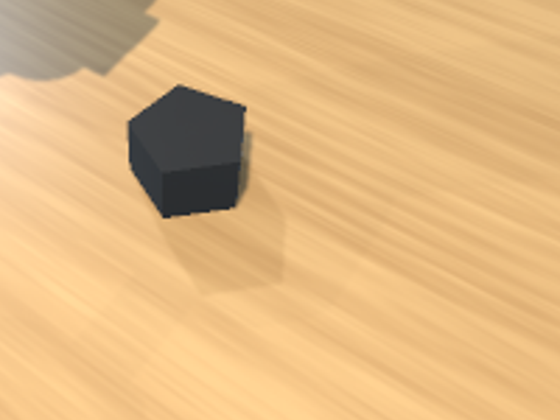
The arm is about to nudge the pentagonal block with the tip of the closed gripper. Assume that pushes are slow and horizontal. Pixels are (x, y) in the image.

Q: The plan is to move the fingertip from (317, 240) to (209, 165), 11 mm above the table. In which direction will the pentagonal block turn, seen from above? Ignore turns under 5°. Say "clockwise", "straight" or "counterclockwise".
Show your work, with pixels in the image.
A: In the image, it goes mostly left.
The center of mass is at (190, 152).
The push's line passes through the center of mass.
Pushing left, through the center of mass, slides it with almost no turn.
Answer: straight
